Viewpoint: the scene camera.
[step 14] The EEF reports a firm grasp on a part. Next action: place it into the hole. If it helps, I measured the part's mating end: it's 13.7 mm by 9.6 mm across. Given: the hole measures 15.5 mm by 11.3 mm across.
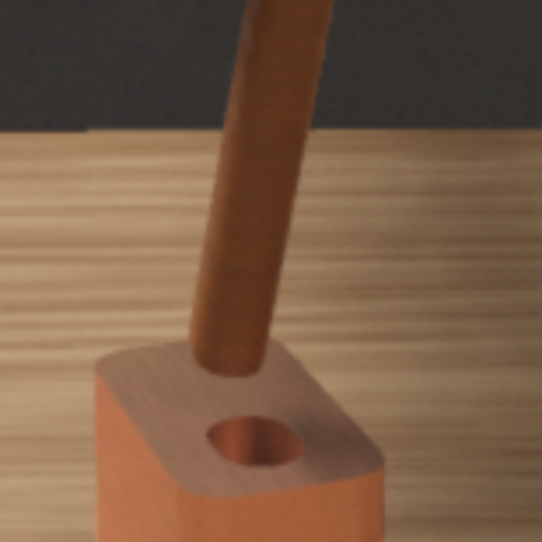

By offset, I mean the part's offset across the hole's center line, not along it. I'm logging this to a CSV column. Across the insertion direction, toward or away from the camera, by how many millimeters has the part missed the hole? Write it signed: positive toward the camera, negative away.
-4.1

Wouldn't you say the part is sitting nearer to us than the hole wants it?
No

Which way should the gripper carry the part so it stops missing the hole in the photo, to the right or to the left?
It should carry it to the right.

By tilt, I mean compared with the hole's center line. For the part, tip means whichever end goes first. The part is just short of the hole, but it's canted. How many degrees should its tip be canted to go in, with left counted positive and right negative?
-9°

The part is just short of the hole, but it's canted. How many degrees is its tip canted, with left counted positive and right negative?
+9°

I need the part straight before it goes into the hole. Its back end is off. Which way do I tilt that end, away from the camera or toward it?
Away from the camera.

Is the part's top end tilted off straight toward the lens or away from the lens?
Toward the lens, 12 degrees.

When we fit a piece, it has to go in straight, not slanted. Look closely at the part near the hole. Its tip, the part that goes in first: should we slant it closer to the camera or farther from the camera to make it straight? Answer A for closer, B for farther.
A

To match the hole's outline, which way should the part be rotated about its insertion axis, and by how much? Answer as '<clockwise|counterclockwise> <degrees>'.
counterclockwise 12

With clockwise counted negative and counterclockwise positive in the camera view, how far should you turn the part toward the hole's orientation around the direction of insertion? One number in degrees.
+12°
